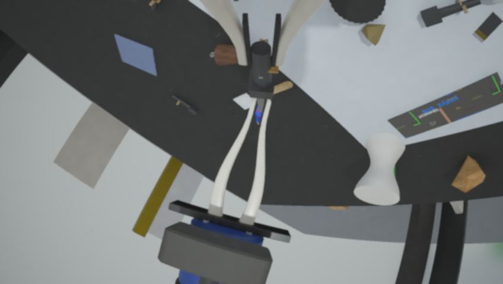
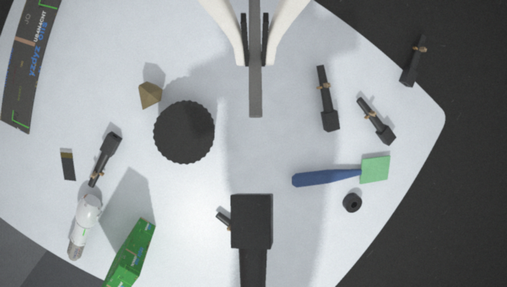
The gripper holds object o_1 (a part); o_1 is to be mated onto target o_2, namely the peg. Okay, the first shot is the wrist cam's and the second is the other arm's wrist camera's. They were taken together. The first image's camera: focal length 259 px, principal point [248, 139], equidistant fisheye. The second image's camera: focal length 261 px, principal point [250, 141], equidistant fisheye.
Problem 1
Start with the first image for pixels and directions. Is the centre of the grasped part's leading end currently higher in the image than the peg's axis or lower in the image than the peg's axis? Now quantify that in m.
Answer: 0.0003 m lower
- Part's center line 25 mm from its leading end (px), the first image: [261, 77]
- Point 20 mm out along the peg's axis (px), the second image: [255, 170]
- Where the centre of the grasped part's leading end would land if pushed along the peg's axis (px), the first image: [262, 98]
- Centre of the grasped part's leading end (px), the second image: [252, 194]
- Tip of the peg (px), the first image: [260, 97]
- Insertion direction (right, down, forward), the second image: [0.00, -0.99, 0.16]
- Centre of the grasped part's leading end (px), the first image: [262, 88]
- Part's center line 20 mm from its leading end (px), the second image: [252, 247]
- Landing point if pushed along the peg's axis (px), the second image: [252, 116]
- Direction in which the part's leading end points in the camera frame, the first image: [0.06, 0.04, 1.00]
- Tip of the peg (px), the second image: [255, 116]
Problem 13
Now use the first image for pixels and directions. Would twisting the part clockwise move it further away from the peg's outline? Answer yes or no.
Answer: No
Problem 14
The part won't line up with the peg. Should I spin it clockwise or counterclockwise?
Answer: Spin it 8° clockwise.
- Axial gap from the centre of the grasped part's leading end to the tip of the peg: 0.0288 m
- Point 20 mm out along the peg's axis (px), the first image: [260, 91]
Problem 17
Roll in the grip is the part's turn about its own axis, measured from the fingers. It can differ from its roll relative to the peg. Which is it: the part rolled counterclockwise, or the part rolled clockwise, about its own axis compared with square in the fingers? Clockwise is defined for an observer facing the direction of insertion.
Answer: Clockwise
